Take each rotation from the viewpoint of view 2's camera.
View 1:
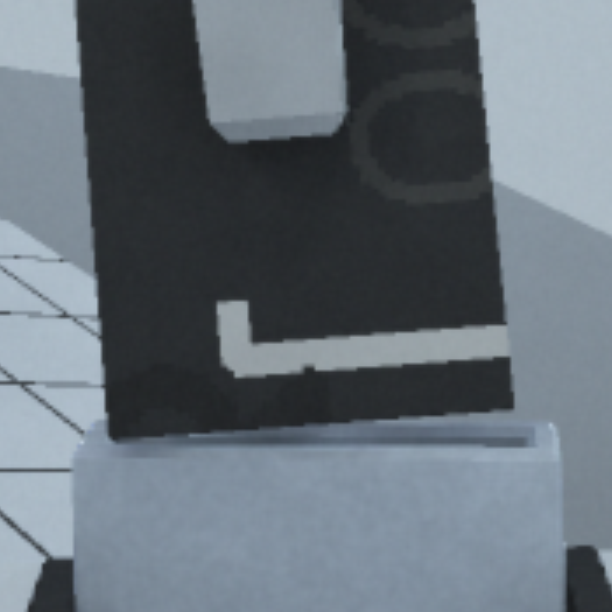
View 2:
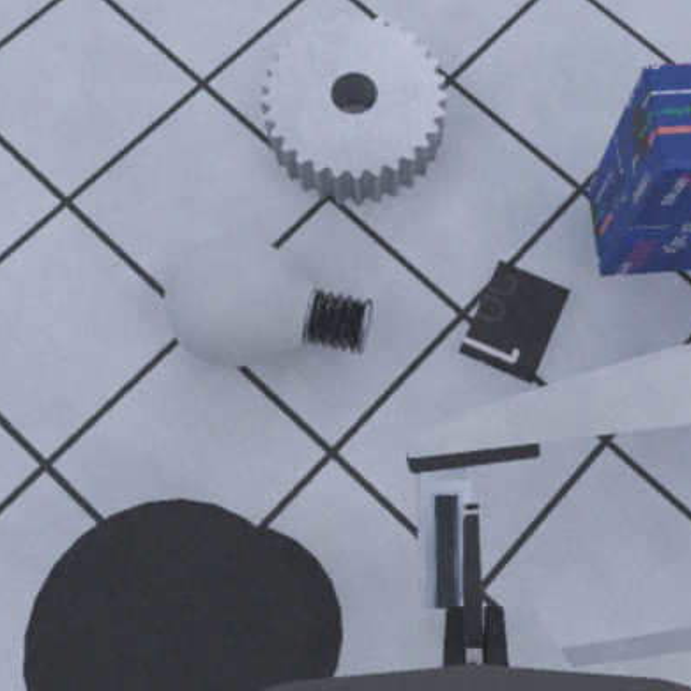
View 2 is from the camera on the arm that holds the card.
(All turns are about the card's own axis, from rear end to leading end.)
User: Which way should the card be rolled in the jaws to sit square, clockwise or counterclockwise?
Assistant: Clockwise

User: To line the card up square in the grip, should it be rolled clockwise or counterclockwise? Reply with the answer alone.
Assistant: Clockwise
